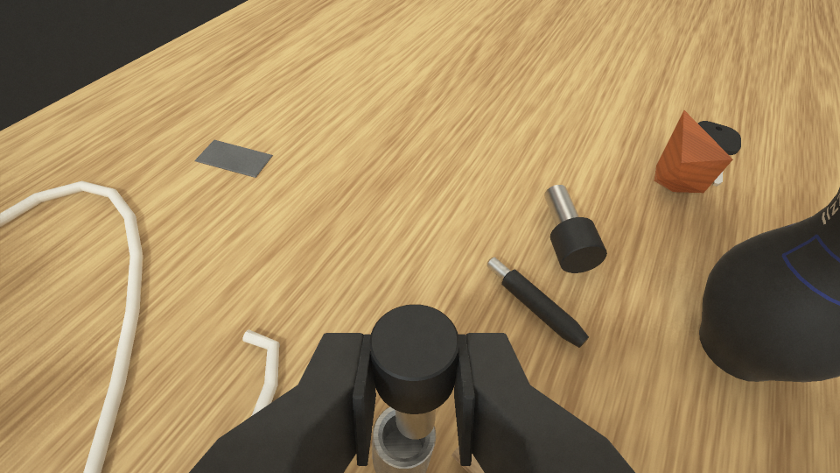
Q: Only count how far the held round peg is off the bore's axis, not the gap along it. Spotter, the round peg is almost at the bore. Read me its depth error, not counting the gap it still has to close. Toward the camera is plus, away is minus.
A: -1.8 mm
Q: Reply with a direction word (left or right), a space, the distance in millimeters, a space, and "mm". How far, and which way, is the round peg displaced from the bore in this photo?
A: right 2.5 mm
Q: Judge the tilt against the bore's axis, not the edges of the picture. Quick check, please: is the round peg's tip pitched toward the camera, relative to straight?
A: Yes
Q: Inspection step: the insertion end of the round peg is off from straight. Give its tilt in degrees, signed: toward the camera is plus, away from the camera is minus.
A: 5°
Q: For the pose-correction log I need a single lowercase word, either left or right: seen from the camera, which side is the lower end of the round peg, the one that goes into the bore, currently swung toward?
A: right
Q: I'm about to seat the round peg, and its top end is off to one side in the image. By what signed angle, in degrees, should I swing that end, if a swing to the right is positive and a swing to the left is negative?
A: 5°
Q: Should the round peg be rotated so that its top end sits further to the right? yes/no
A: yes
